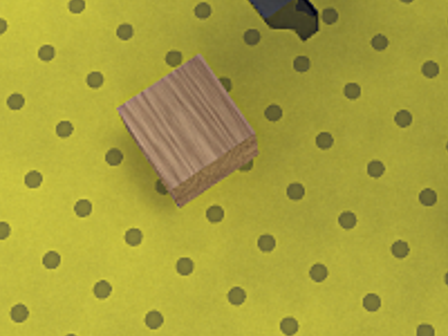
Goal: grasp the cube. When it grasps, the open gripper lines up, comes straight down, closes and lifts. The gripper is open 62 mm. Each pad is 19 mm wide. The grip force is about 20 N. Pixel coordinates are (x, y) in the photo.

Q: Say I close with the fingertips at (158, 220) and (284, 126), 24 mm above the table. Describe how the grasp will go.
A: It's held firmly, and lifts cleanly.
